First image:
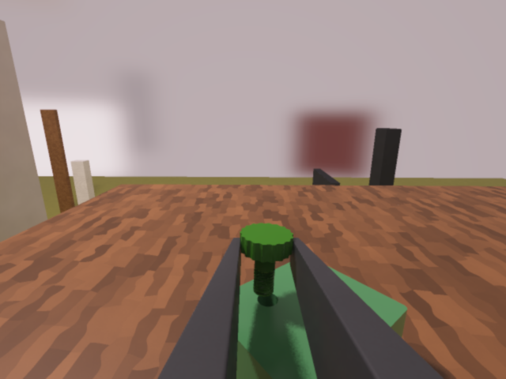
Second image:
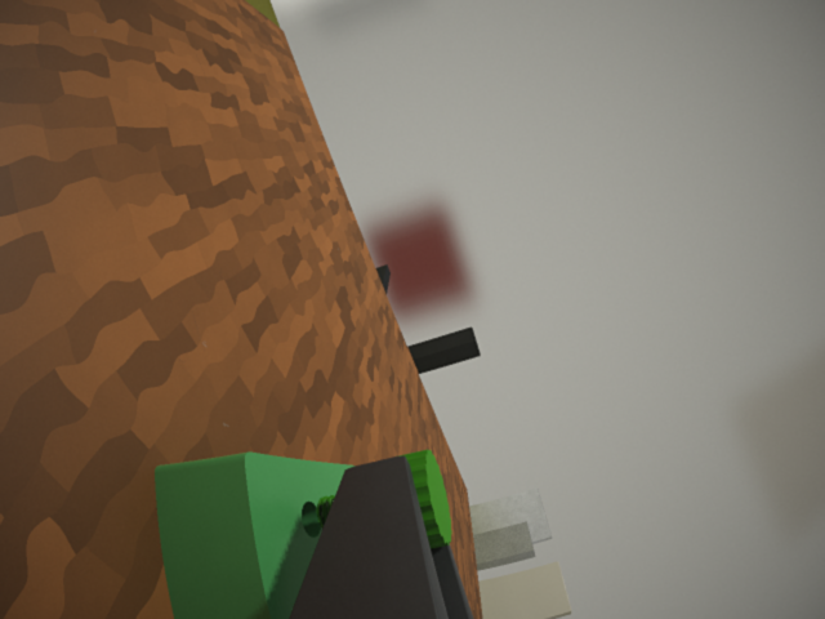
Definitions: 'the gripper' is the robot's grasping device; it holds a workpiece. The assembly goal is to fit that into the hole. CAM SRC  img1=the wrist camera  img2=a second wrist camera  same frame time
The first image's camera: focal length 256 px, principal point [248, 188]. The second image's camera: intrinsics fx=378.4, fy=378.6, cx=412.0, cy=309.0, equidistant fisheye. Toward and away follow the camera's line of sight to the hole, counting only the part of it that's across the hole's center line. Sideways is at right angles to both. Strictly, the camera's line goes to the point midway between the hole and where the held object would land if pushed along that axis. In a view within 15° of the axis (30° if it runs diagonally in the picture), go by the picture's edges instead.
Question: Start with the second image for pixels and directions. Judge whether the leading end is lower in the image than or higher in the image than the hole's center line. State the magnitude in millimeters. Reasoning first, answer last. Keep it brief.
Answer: Leading end at [325, 514], hole at [311, 519]
Gap along the axis ≈ 6.6 mm
Pushed straight in, it lands at [306, 516]
Its miss has a component of 3.0 px toward the top of the picture
Scale that way ≈ 3.05 px/mm
Offset = 3.0 / 3.05 = 1.0 mm
Final answer: 1.0 mm higher

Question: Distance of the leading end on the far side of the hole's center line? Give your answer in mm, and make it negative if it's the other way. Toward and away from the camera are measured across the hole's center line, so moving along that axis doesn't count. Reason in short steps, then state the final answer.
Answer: The second image: leading end at [325, 514], hole at [311, 519]
The first image: leading end at [263, 290], hole at [267, 299]
Let g be the gap along the axis, d the offset away from the second image's camera, and s the offset downward in the second image
s ≈ -1.0 mm
In the second image it looks 4.3 mm out along the axis: 0.86 g + 0.51 d = 4.3
In the first image it looks -2.7 mm across the axis (right is positive): 0.74 d + 0.67 s = -2.7
Solving: g = 6.6 mm, d = -2.7 mm
Final answer: -2.7

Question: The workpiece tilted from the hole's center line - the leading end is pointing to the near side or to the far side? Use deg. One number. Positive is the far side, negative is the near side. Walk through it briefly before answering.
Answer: If it were straight, the workpiece would be seen about 62° from end-on
It's seen about 64° from end-on
Its rear end leans 64 - 62 = 2° to the far side, so its leading end points to the near side
Final answer: -2
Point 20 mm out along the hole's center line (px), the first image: [268, 269]
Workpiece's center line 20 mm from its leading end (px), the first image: [265, 259]
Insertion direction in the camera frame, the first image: [0.00, 0.97, 0.26]
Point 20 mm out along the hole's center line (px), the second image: [368, 512]
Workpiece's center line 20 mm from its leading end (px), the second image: [386, 506]
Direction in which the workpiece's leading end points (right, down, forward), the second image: [-0.96, 0.27, 0.11]
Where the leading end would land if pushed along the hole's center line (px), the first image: [263, 300]

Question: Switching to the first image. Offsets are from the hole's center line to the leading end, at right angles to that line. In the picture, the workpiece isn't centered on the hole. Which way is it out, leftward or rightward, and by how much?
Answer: Leftward, 2.7 mm

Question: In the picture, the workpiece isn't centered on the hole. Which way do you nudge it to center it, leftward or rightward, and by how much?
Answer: Rightward, 2.7 mm

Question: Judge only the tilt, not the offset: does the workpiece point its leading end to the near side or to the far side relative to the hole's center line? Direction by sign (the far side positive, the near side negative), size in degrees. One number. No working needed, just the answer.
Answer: -1
